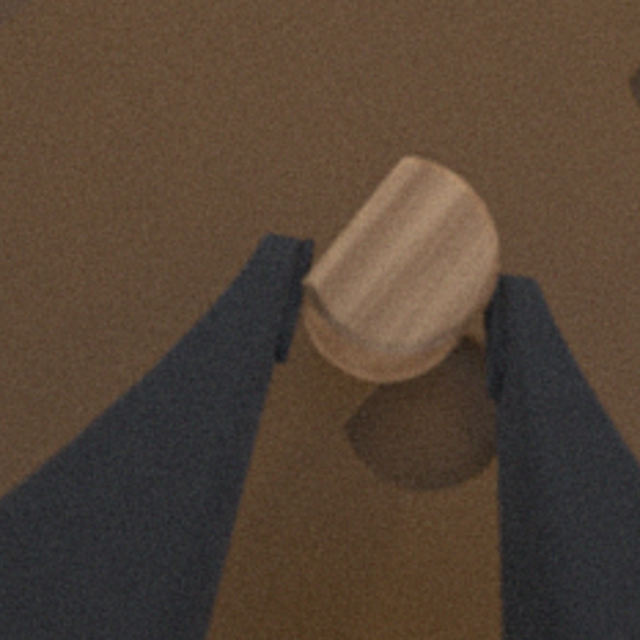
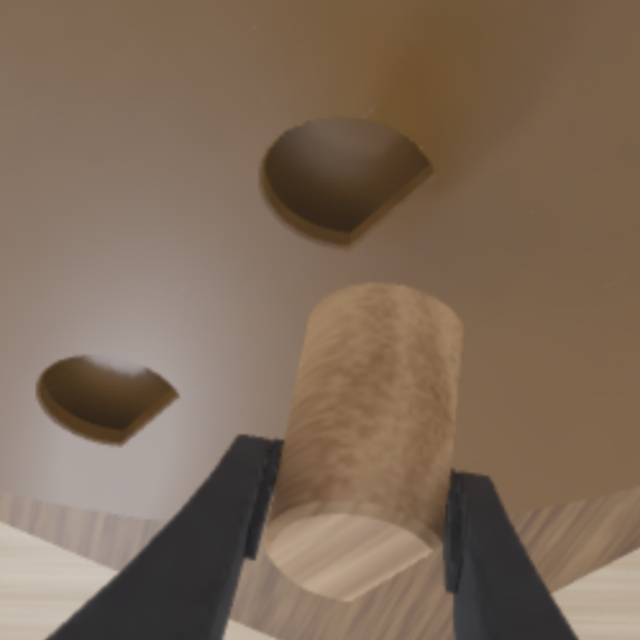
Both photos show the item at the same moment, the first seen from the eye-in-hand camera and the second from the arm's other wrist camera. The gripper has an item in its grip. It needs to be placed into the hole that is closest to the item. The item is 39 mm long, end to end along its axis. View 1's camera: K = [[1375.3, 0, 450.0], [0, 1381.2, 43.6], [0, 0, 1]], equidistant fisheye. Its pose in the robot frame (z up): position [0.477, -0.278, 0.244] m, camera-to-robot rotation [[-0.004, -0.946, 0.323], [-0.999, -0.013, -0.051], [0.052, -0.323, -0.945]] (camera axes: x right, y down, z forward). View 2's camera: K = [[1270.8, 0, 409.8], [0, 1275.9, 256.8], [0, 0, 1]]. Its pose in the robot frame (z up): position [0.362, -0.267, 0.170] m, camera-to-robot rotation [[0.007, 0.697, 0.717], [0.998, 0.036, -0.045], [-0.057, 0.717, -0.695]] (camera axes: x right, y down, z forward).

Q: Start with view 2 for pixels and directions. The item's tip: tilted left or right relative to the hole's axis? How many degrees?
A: 2° right
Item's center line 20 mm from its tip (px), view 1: (391, 278)
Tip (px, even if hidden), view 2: (387, 331)
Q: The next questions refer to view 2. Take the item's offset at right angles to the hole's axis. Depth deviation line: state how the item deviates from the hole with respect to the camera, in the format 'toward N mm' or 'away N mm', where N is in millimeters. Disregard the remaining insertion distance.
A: away 13.5 mm
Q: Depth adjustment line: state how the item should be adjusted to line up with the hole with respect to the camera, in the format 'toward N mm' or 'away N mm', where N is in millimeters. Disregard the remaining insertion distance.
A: toward 13.5 mm
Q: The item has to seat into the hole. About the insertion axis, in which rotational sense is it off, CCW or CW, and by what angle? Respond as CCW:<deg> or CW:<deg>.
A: CCW:2
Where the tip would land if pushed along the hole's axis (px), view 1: (383, 315)
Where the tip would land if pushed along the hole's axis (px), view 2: (394, 254)
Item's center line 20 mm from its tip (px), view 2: (371, 441)
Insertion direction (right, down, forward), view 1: [-0.05, 0.32, 0.95]
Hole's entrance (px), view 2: (348, 186)
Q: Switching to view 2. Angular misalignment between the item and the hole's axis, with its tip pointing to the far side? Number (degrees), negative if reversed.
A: 0
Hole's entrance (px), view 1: (427, 406)
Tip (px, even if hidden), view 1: (384, 300)
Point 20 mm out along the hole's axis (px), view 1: (432, 397)
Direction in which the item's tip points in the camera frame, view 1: [-0.09, 0.32, 0.94]
